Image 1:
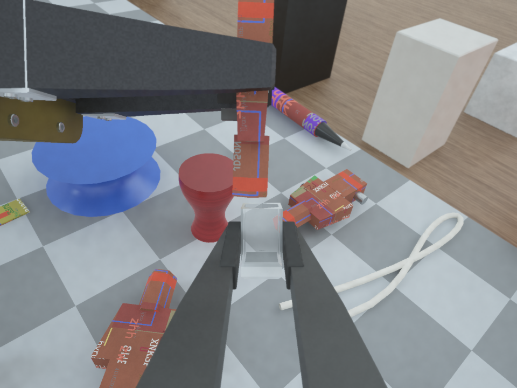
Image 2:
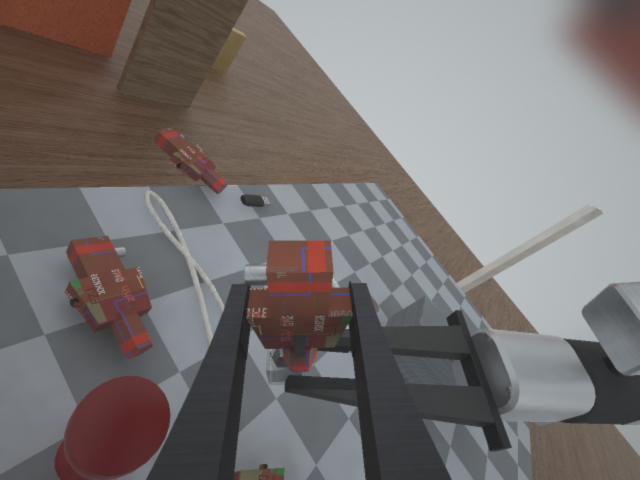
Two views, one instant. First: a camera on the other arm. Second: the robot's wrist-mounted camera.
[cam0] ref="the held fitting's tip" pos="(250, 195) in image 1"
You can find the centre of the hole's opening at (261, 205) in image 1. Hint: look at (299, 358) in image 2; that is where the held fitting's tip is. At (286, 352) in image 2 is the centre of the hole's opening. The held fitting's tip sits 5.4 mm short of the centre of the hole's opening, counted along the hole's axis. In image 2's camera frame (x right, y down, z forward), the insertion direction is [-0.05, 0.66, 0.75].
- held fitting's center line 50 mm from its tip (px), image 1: (254, 80)
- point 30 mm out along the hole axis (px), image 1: (261, 140)
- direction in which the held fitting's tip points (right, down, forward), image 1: [-0.04, 0.99, 0.10]
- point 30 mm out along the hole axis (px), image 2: (284, 328)
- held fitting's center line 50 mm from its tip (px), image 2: (299, 308)
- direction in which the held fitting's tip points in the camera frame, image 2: [-0.05, 0.68, 0.73]
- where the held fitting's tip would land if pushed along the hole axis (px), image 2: (299, 362)
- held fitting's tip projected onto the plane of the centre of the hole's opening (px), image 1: (250, 207)
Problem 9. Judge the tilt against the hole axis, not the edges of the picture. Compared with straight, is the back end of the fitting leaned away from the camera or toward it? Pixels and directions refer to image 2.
Away from the camera
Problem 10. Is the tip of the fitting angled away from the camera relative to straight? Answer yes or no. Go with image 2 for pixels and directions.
no
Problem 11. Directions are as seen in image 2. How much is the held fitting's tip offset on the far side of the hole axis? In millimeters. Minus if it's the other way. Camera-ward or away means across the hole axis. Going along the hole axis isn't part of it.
-5.6
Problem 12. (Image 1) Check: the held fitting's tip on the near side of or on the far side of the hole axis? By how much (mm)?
near side, 7.5 mm
